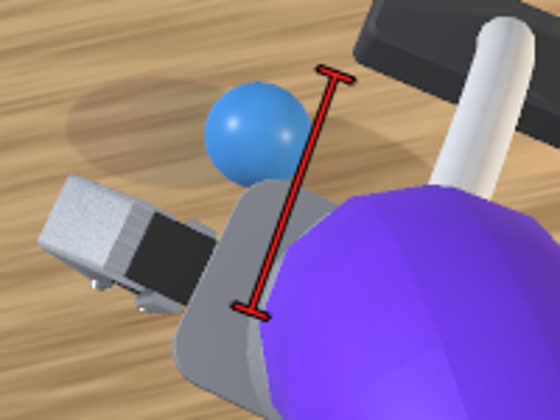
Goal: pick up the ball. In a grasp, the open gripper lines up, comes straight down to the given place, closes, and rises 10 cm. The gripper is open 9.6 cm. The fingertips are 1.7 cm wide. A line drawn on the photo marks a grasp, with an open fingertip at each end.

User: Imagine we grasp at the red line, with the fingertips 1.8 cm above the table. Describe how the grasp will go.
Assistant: A finger catches its edge, and pushes it aside.
